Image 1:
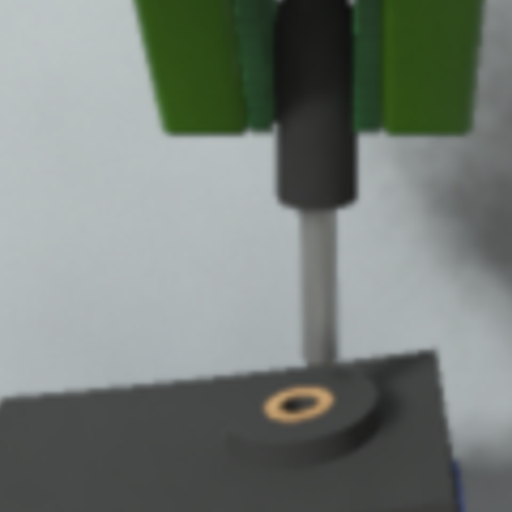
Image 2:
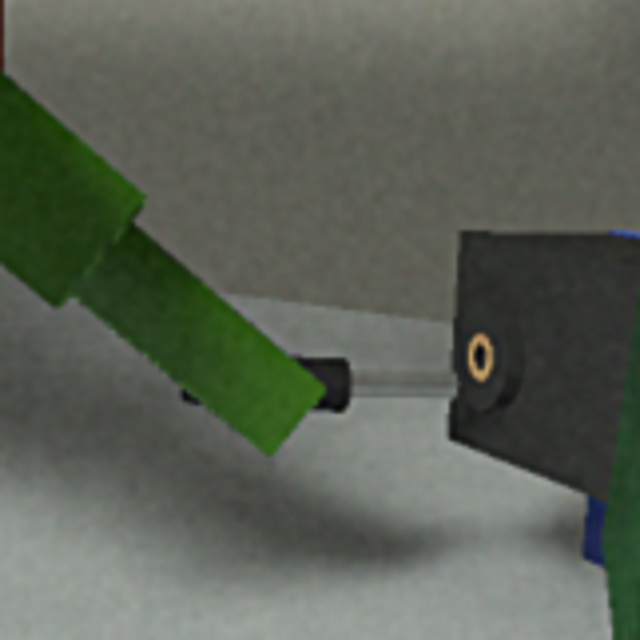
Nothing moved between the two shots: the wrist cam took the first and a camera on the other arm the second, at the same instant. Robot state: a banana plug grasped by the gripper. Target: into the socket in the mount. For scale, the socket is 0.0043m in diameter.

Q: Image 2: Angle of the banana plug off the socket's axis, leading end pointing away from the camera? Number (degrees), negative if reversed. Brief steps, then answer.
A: If it were straight, the banana plug would be seen about 62° from end-on
It's seen about 70° from end-on
Its back end leans 70 - 62 = 8° away from the camera, so its leading end points towards the camera
Answer: -8

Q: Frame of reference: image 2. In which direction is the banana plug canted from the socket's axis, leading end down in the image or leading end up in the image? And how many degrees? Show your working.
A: Leading end at (457, 385)
20 mm back along its center line: (331, 384)
If it were straight, that would be at (337, 388)
The difference has a component of 3.8 px up in the image
At about 6.78 px/mm, that's 3.8 / 6.78 = 0.6 mm
Its back end leans asin(0.6 / 20) = 2° that way, so its leading end points down in the image
Answer: Down, 2°

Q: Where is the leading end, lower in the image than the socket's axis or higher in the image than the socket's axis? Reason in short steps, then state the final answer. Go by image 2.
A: Leading end at (457, 385), socket at (480, 356)
Gap along the axis ≈ 2.3 mm
Pushed straight in, it lands at (470, 385)
Its miss has a component of 27.8 px down in the image
Scale that way ≈ 6.64 px/mm
Offset = 27.8 / 6.64 = 4.2 mm
Answer: Lower

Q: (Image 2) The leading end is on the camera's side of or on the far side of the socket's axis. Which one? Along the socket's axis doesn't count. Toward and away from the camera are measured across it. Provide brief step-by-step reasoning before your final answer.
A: Image 2: leading end at (457, 385), socket at (480, 356)
Image 1: leading end at (319, 361), socket at (298, 403)
Let g be the gap along the axis, d the offset away from image 2's camera, and s the offset downward in image 2
s ≈ 4.2 mm
In image 2 it looks 3.5 mm out along the axis: 0.87 g + 0.49 d = 3.5
In image 1 it looks 3.0 mm across the axis (right is positive): 1.0 d - 0.02 s = 3.0
Solving: g = 2.3 mm, d = 3.1 mm
Answer: Far side
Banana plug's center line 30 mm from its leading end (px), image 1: (315, 81)
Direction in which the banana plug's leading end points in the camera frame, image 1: [0.00, 0.98, 0.20]
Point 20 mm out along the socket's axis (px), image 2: (360, 359)
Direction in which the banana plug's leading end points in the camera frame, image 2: [0.96, -0.02, 0.29]
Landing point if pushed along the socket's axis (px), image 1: (323, 381)

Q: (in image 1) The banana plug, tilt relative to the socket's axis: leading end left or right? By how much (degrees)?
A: Left, 8°

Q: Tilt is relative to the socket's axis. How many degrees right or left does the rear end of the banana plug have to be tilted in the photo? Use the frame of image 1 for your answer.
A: 8° left.

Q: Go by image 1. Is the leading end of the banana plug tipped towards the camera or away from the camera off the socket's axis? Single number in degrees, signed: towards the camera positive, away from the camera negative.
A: -1
